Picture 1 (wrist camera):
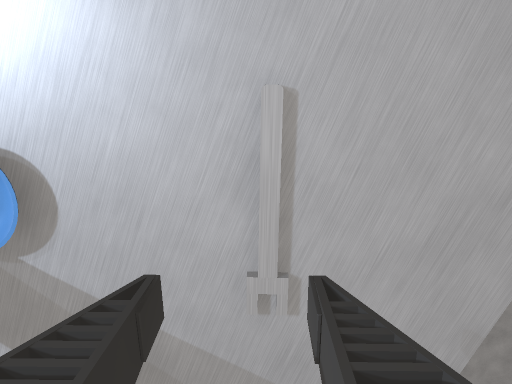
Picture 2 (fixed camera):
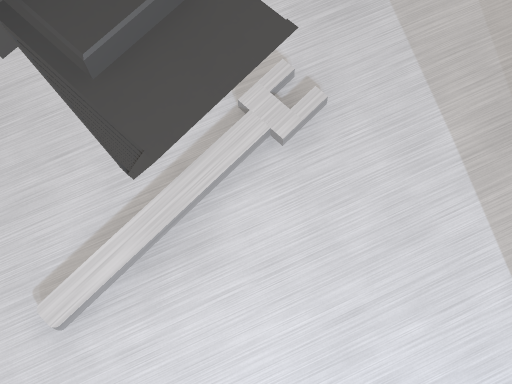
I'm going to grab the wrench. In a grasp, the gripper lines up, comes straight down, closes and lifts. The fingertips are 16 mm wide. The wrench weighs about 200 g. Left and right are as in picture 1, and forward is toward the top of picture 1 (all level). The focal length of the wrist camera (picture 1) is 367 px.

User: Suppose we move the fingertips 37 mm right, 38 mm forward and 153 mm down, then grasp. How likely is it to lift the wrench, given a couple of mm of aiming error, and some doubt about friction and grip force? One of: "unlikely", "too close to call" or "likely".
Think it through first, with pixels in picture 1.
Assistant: Open fingertips: (270, 122) and (339, 122)
Their height above the table: 4 mm
Way in: a finger hits the wrench at (269, 135).
Answer: unlikely
